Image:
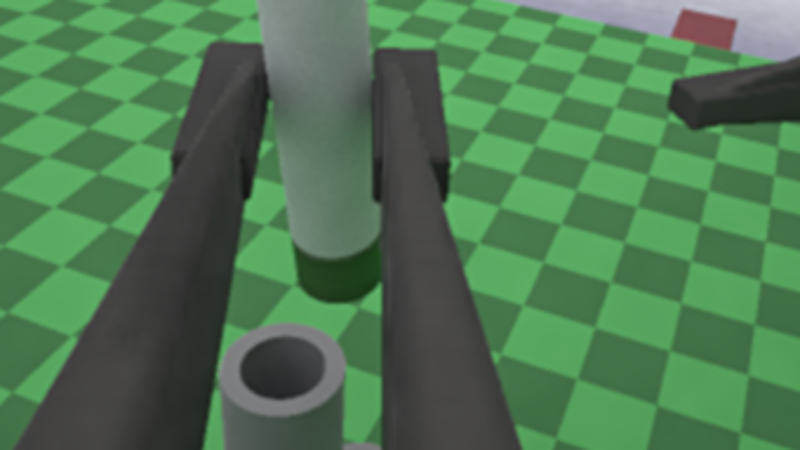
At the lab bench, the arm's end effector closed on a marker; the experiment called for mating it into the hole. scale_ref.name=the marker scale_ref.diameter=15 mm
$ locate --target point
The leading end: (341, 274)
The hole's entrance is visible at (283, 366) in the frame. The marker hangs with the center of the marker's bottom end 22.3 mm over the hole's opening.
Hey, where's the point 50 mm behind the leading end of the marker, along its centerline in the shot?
(315, 30)
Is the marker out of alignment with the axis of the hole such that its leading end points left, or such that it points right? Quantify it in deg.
Right, 5 degrees
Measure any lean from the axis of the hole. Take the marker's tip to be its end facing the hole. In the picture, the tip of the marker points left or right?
right
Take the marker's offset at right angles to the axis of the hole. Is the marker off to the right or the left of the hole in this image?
The right
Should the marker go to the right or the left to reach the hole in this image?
The left
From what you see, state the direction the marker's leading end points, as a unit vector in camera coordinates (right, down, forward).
[0.01, 0.81, 0.59]
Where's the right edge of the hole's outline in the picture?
(326, 365)
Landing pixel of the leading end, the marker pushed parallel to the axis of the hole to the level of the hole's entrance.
(338, 368)
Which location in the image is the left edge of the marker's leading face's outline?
(303, 277)
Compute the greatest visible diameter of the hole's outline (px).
87 px
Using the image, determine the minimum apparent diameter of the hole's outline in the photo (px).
63 px
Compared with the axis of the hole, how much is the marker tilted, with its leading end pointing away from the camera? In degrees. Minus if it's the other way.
7
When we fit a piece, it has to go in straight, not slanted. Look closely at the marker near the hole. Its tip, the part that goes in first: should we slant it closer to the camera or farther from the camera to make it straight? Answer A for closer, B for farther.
A
